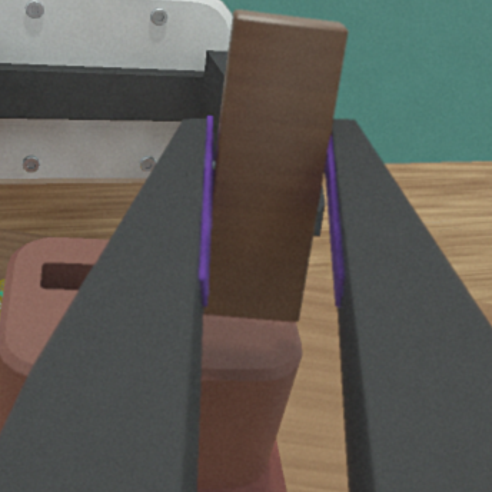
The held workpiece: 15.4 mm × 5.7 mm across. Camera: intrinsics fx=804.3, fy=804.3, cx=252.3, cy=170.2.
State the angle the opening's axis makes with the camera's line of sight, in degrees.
48°
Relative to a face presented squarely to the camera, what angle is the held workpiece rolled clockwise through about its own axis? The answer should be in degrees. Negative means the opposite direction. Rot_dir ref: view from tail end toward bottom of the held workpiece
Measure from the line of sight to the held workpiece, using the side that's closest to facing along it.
-8
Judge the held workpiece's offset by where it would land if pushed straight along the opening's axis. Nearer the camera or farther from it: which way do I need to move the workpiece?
Farther from it.
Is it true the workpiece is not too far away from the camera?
Yes
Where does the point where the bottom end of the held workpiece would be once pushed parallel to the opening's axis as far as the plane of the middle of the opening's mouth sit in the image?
(236,356)
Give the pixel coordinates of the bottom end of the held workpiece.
(247,310)
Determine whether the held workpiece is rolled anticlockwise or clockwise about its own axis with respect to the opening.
clockwise
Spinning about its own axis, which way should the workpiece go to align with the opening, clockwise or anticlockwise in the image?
It should go anticlockwise.
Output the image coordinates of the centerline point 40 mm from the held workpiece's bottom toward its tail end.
(285,53)
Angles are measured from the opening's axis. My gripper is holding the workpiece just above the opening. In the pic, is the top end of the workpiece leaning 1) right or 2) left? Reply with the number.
2
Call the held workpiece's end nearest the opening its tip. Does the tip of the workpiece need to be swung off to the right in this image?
No.
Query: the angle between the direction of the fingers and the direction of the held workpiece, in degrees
120°
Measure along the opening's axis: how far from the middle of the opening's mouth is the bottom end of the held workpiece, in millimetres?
10 mm
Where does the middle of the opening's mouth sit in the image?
(90,277)
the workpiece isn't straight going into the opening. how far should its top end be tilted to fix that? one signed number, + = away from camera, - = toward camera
-15°
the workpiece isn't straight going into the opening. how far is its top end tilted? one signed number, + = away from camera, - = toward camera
+15°
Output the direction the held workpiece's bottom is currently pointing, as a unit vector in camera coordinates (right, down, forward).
[-0.13, 0.94, 0.32]
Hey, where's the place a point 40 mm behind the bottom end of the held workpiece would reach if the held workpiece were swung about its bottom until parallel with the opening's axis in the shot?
(304,82)
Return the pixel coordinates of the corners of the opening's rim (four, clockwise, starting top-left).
(42,261), (138,265), (139,292), (39,289)
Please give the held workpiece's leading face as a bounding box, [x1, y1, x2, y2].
[200, 299, 296, 322]
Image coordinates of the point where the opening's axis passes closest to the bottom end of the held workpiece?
(95,230)
